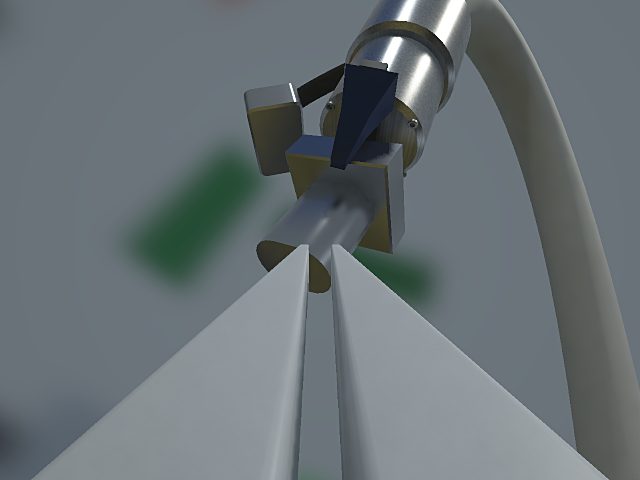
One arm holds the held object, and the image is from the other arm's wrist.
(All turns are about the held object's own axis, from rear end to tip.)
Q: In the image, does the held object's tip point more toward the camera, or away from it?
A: Toward

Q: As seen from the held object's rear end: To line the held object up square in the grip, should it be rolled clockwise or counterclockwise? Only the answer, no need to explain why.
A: Counterclockwise
